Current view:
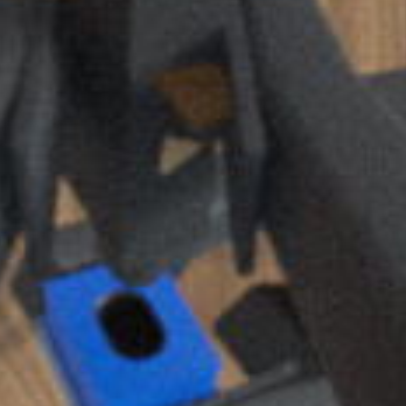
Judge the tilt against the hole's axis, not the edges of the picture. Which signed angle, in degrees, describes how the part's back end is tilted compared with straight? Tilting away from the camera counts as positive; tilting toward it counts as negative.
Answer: +10°
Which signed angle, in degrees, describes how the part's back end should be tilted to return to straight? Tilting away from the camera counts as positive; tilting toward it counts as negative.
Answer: -10°
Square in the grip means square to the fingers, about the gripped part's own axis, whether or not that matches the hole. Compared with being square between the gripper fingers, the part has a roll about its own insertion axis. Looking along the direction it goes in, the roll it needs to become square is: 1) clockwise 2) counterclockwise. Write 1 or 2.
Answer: 1
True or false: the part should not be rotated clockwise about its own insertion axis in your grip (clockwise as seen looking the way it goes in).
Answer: False
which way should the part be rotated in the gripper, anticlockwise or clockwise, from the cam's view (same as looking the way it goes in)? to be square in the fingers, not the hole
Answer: clockwise
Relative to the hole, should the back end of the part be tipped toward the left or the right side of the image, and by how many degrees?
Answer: Toward the right side, 2 degrees
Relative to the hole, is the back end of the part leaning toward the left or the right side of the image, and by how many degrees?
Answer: Toward the left side, 2 degrees
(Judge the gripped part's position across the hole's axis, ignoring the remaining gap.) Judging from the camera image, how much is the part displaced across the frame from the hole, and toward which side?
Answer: 1.0 mm toward the left
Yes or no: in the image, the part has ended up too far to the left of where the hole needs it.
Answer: Yes
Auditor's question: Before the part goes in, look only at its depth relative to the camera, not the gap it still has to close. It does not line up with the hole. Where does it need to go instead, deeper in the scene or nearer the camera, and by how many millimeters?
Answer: Nearer the camera, 1.5 mm
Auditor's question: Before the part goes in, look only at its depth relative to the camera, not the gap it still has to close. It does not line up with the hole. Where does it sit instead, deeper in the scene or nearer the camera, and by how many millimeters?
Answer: Deeper in the scene, 1.5 mm
